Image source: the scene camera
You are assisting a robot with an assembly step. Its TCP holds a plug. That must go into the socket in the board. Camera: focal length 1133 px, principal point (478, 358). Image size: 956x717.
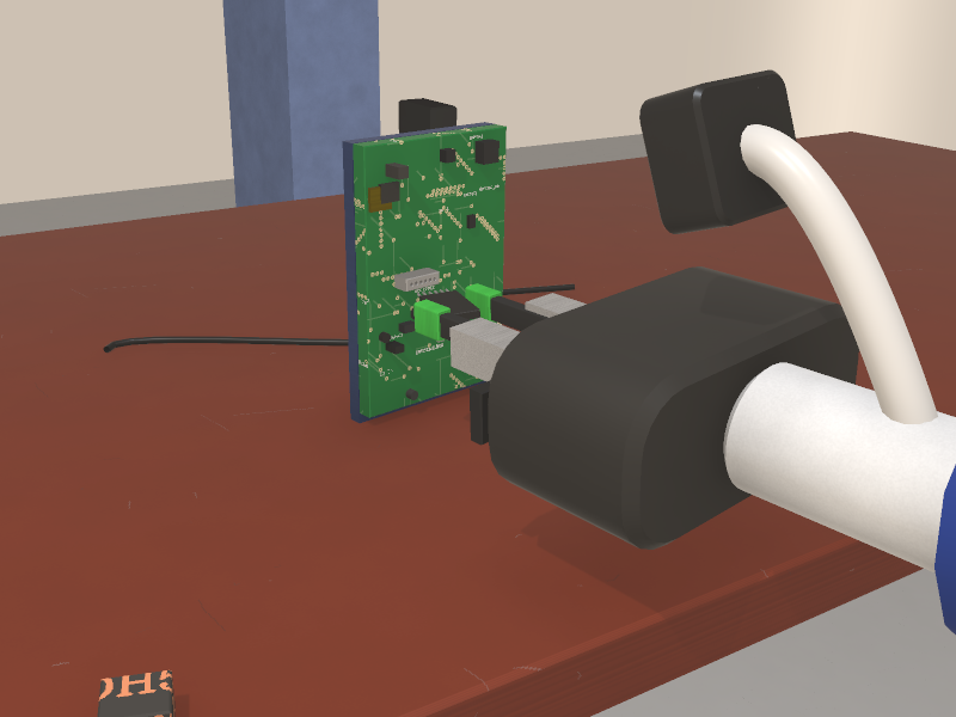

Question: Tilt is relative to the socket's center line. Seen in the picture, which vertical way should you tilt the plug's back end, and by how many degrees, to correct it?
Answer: Up, 9°
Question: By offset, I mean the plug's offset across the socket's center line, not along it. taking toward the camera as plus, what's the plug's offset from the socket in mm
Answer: -1.4 mm
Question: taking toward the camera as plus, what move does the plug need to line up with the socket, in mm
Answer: +1.4 mm
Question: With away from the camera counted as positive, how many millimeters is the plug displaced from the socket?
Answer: 1.4 mm
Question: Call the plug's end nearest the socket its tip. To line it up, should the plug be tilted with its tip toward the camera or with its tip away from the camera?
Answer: Tilt it 18° with its tip toward the camera.
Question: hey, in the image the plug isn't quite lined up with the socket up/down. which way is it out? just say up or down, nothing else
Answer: down
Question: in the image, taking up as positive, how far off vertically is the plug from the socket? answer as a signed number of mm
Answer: -2.8 mm
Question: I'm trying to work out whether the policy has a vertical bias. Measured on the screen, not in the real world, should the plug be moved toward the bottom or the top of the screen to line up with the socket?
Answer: Top
